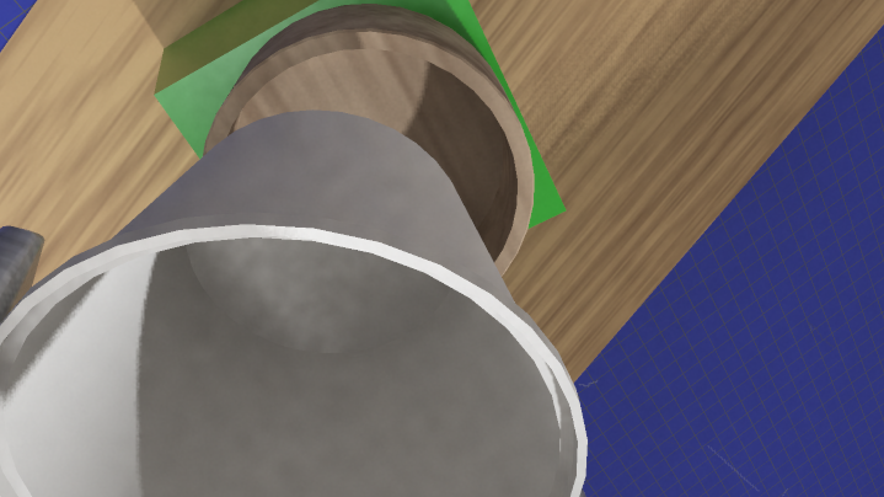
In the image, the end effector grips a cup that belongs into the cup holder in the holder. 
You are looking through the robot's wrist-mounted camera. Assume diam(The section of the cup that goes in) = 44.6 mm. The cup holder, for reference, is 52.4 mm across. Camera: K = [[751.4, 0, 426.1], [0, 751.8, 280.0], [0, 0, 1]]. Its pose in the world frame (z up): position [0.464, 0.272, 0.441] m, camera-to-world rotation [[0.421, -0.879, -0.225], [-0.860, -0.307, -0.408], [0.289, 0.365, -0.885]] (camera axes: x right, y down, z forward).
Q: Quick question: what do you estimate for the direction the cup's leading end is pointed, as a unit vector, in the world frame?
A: [0.31, -0.14, -0.94]

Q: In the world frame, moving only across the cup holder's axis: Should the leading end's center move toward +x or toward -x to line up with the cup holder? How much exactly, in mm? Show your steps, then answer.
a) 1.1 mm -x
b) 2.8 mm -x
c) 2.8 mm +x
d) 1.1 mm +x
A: Move to the right ≈ 6.5 mm, along [0.31, -0.92, 0.22]
Move further from the camera ≈ -0.9 mm, along [-0.92, -0.35, -0.16]
x: 6.5 × 0.31 + -0.9 × -0.92 = 2.8 mm
Answer: c

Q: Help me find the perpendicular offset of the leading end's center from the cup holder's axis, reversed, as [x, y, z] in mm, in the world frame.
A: [2.8, -5.7, 1.6]
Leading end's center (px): [325, 245]
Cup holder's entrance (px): [369, 200]
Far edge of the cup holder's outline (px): [356, 324]
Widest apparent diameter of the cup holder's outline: 300 px
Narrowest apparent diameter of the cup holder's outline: 274 px
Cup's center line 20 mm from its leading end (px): [312, 325]
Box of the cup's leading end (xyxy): [179, 111, 467, 353]
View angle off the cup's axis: 33 degrees
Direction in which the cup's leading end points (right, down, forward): [-0.02, -0.58, 0.82]
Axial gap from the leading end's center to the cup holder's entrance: 16.8 mm
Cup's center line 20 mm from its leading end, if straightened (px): [315, 314]
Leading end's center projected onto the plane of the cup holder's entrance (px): [332, 201]
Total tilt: 6 degrees
